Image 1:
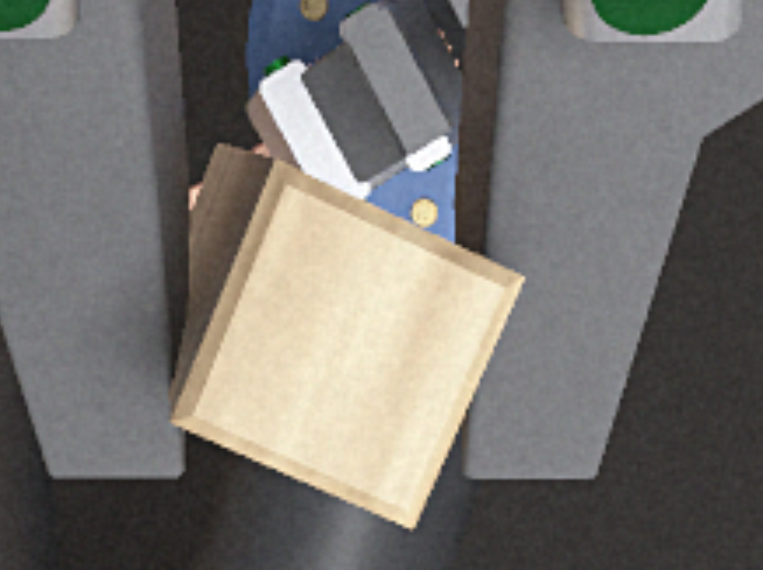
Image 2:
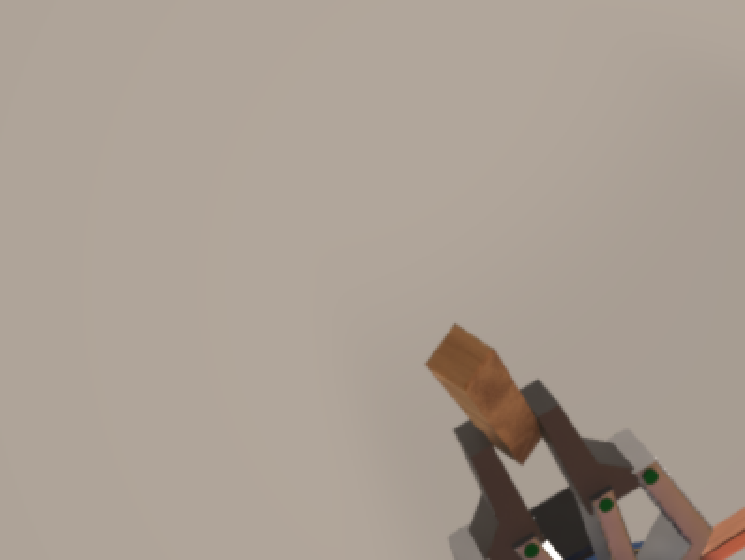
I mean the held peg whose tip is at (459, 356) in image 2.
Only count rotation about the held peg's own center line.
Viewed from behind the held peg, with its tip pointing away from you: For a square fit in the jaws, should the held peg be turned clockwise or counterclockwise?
counterclockwise

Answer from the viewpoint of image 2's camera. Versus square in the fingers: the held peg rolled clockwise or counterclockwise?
counterclockwise

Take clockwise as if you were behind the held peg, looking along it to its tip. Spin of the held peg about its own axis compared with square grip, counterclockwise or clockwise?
clockwise

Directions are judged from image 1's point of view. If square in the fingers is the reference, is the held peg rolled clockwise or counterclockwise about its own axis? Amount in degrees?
24° clockwise
